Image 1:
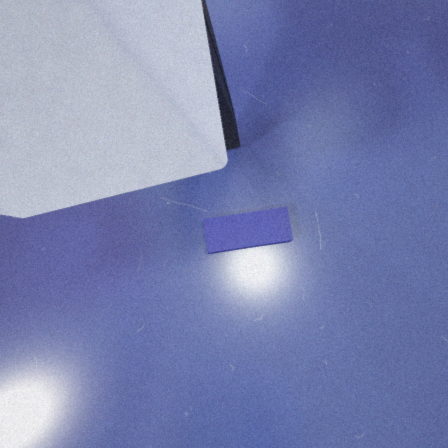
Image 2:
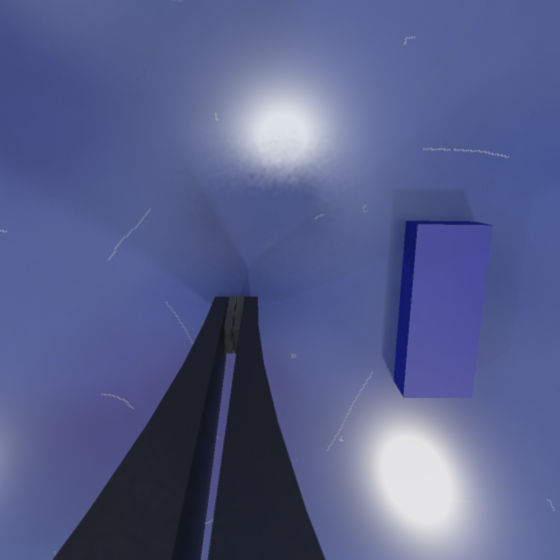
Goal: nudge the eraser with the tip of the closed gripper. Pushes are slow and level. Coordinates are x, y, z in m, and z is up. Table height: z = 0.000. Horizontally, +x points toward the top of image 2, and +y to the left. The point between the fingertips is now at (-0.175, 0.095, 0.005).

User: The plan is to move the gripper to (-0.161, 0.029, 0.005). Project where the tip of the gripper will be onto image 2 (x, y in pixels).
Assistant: (468, 261)

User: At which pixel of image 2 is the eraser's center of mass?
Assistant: (439, 309)

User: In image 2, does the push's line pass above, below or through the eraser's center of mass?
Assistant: Above it

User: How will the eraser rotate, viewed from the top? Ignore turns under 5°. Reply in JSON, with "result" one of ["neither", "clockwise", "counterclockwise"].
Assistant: {"result": "clockwise"}
